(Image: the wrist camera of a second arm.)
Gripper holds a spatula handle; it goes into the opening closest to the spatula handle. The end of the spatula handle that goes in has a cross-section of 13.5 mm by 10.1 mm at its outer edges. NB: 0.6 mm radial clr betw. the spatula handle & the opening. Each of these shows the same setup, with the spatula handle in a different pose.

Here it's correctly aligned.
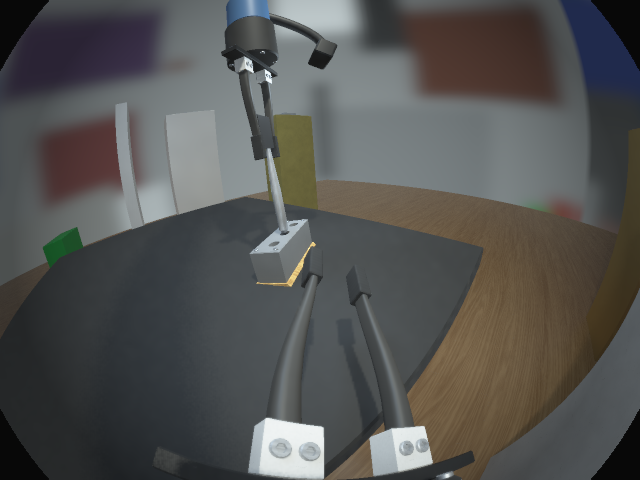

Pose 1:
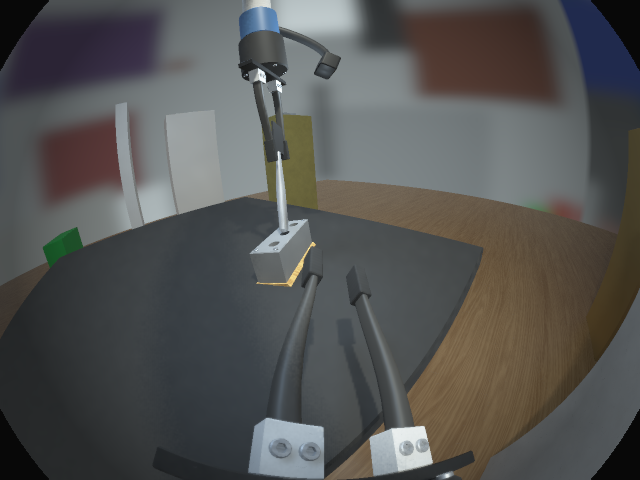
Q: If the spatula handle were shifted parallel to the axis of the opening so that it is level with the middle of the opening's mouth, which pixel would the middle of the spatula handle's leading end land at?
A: (284, 233)

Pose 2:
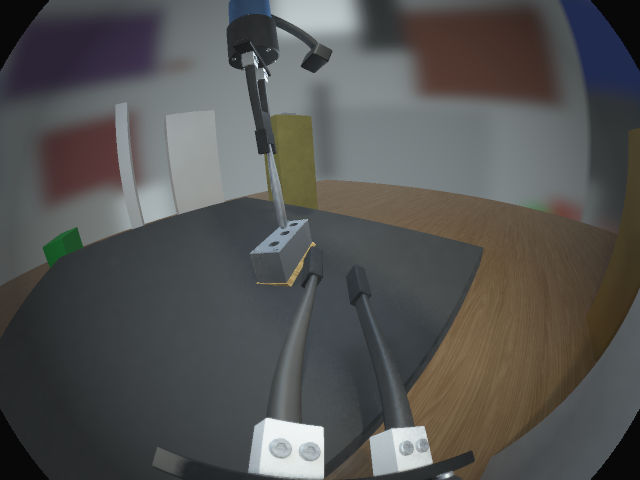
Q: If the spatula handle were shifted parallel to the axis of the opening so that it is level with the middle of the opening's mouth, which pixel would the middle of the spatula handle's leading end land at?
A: (285, 233)

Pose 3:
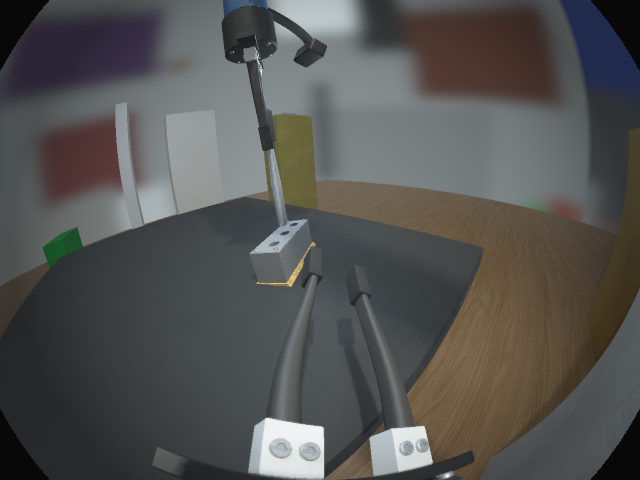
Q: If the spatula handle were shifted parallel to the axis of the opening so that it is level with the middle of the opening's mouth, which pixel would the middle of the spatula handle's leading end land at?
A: (285, 234)

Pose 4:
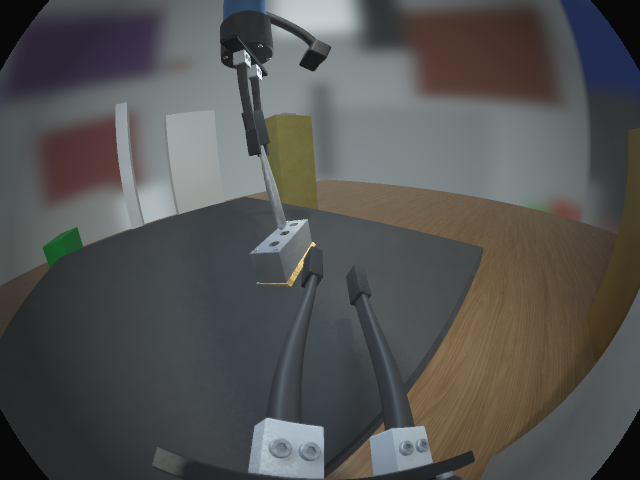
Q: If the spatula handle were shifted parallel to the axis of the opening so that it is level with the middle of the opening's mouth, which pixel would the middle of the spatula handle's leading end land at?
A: (283, 233)

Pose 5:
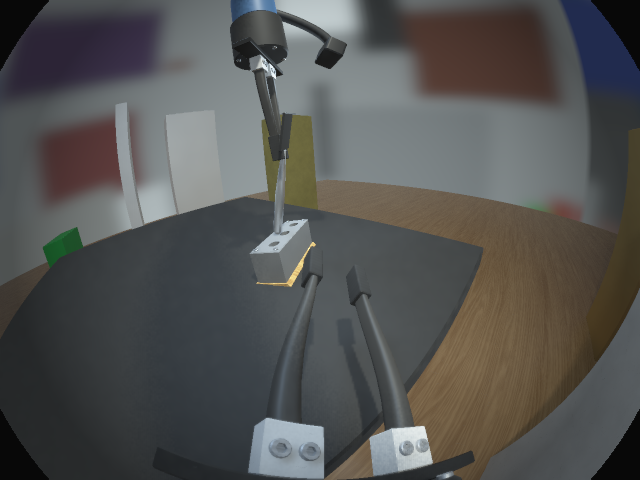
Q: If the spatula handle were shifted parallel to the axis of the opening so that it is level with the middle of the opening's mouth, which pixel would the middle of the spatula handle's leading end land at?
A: (277, 233)

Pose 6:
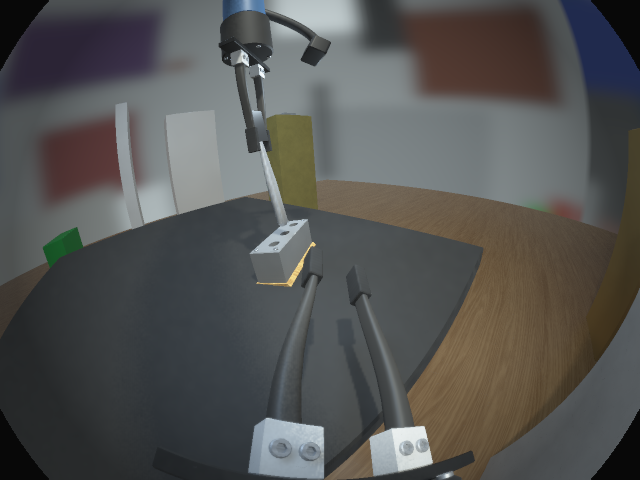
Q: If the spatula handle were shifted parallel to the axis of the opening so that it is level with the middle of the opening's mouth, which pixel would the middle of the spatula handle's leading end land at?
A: (285, 234)

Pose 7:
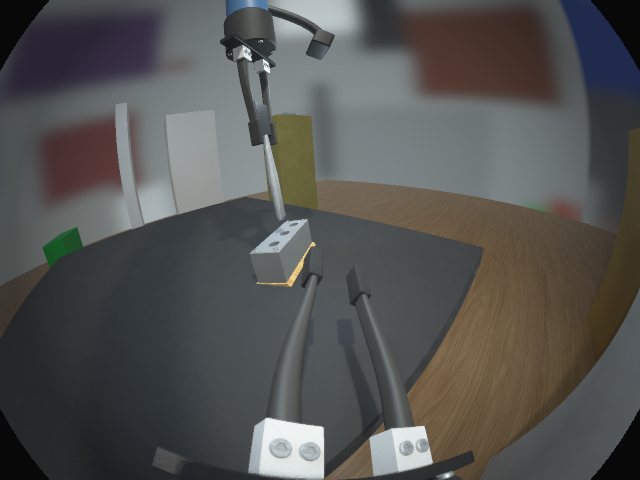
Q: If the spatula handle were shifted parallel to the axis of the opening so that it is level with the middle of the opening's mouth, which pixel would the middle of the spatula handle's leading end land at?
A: (284, 233)
